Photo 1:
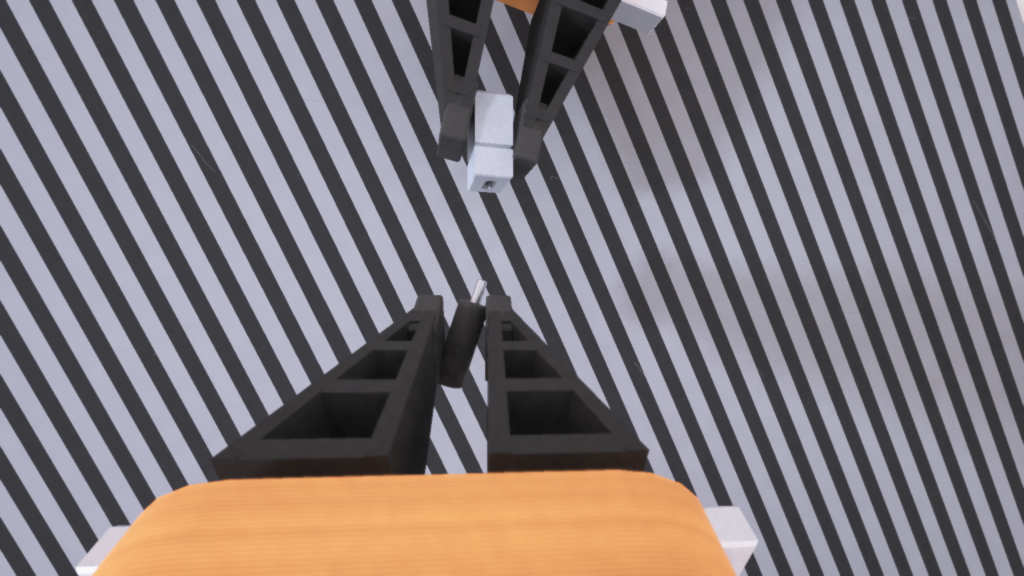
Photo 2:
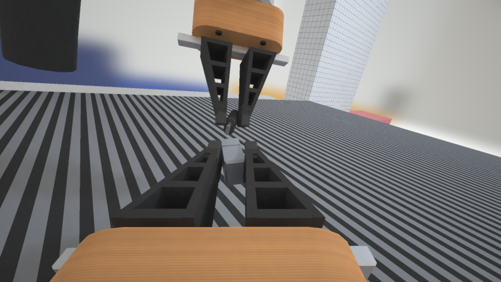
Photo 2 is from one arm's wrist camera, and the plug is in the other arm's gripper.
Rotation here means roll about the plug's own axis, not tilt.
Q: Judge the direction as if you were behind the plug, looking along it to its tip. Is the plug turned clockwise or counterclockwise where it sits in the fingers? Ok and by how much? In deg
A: Counterclockwise, 4°
